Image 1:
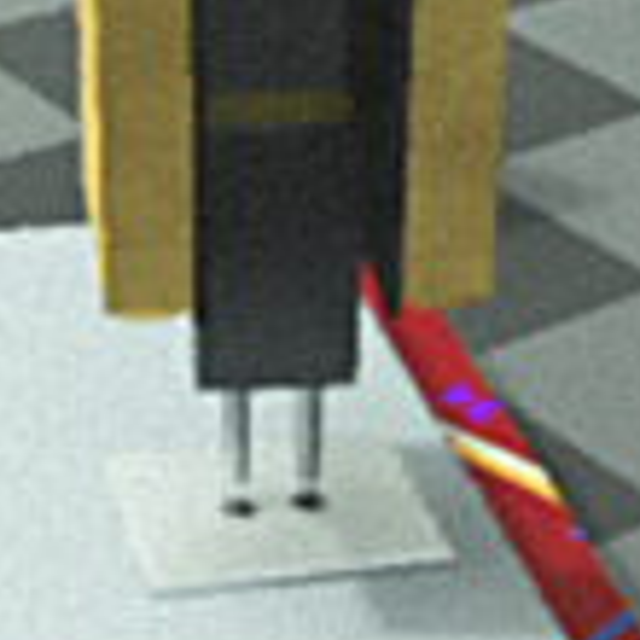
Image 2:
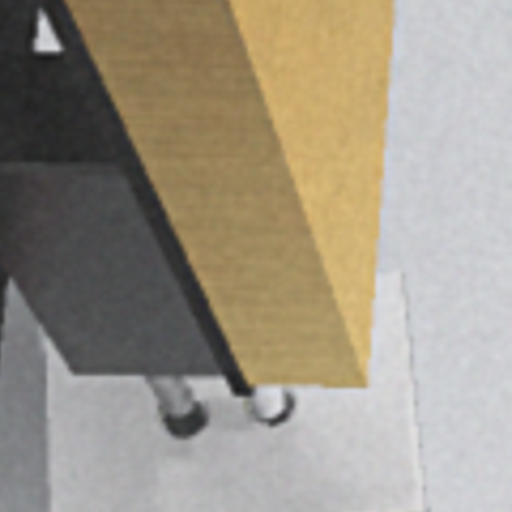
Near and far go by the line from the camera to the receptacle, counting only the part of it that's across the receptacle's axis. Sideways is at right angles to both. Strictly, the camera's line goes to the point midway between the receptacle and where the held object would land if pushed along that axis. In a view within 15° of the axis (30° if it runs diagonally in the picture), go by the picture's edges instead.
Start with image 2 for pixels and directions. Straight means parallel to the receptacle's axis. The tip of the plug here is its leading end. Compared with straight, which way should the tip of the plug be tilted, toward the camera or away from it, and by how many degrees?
Toward the camera, 5°
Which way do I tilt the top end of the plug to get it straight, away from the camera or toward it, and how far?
Away from the camera, 5 degrees
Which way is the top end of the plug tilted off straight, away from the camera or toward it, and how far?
Toward the camera, 5 degrees
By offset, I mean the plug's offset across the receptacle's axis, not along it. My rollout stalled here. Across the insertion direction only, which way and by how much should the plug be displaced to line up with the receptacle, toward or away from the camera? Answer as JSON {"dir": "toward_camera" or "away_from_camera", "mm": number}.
{"dir": "away_from_camera", "mm": 0.6}
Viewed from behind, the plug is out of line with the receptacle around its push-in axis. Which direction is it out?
Clockwise
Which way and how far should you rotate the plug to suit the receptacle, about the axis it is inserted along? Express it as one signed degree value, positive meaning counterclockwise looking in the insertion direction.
+9°
